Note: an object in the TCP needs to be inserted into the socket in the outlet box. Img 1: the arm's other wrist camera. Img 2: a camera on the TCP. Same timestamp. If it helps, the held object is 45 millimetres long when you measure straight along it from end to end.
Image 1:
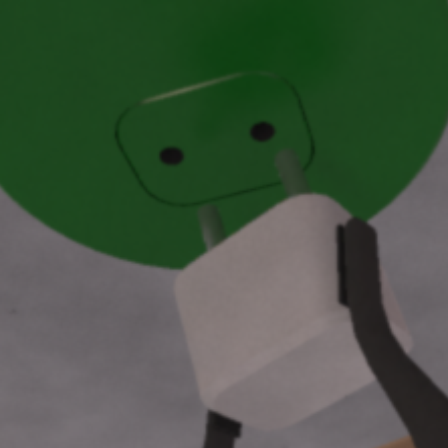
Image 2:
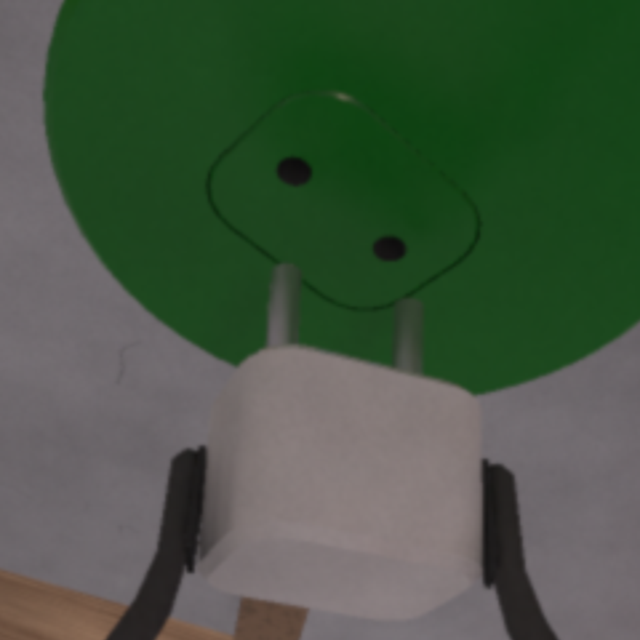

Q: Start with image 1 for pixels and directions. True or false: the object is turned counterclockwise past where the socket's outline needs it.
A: True
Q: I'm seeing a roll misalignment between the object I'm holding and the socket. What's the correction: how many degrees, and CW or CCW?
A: 19° CW
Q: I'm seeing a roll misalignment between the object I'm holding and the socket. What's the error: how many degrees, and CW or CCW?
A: 19° CCW
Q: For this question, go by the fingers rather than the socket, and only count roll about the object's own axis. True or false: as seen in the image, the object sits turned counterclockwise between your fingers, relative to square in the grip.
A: False
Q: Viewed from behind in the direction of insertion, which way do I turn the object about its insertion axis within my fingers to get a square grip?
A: Anticlockwise
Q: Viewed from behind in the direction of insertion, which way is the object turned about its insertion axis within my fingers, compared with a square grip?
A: Clockwise
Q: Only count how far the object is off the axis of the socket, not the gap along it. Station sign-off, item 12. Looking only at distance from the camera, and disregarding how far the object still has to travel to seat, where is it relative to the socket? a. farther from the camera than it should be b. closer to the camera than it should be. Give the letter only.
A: a
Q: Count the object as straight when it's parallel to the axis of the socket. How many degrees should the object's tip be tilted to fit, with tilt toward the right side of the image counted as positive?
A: 12°
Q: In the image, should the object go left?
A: Yes
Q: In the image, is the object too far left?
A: No
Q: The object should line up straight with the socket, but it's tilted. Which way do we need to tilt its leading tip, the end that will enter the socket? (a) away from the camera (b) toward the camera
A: a
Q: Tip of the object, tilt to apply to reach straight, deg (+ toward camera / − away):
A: -3°
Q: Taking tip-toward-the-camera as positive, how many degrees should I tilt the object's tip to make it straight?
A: -3 degrees
